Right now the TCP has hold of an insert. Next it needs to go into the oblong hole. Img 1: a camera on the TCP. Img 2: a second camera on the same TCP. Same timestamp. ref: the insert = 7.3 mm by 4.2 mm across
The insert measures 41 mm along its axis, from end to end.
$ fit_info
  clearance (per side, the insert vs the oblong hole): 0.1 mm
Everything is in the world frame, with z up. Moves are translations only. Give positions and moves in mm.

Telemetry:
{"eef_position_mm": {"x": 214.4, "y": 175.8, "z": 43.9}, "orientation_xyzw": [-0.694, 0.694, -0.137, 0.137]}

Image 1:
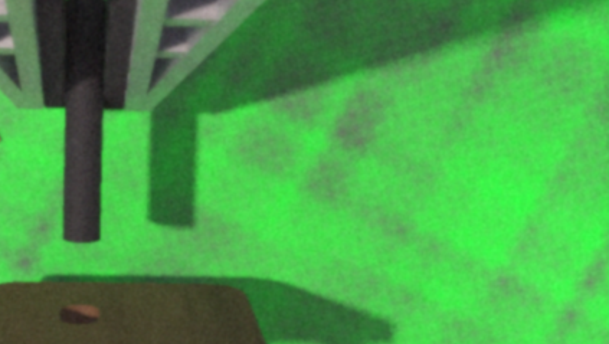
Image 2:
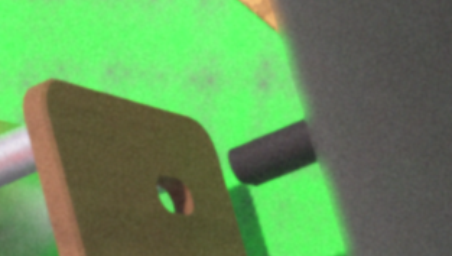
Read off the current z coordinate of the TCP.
43.9 mm
